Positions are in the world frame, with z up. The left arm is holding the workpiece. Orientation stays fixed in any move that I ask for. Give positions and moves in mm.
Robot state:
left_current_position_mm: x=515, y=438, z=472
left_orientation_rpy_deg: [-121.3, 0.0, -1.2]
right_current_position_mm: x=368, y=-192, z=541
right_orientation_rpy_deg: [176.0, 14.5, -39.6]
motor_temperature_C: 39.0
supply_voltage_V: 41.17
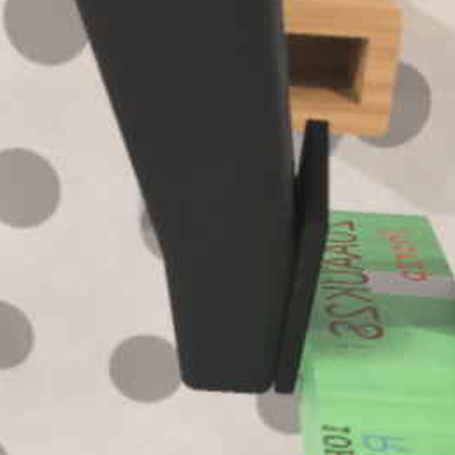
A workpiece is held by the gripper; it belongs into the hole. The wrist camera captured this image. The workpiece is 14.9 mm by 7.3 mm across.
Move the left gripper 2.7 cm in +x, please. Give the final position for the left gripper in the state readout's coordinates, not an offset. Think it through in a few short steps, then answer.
Now at x=515, y=438, z=472
Move by x=27, y=0, z=0
x: 515 + 27 = 542
y: 438 + 0 = 438
z: 472 + 0 = 472
So: x=542, y=438, z=472
